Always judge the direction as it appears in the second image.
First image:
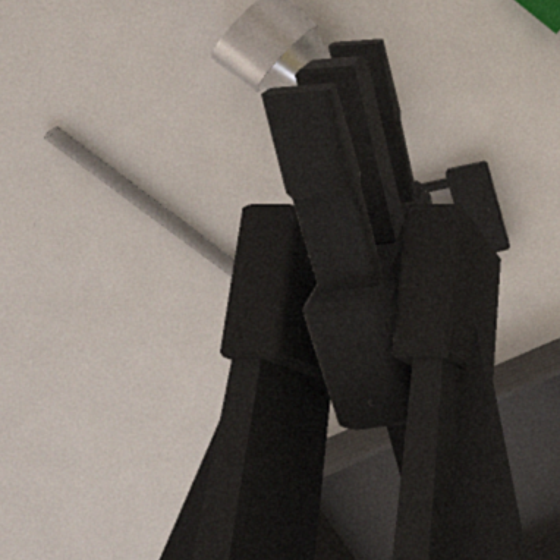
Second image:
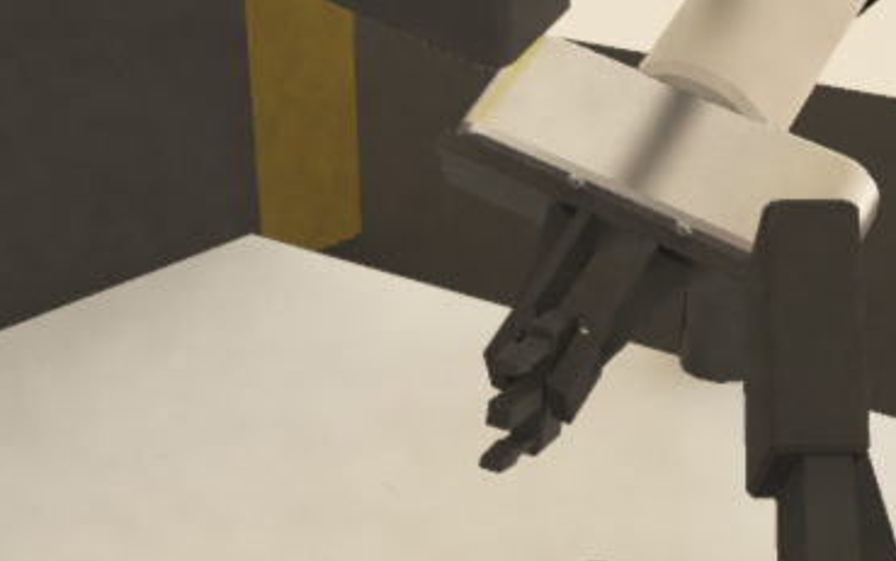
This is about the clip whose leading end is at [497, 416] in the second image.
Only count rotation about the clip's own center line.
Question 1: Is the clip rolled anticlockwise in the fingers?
Yes

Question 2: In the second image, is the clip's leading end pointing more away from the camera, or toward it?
Toward

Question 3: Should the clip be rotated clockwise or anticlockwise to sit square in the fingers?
Clockwise
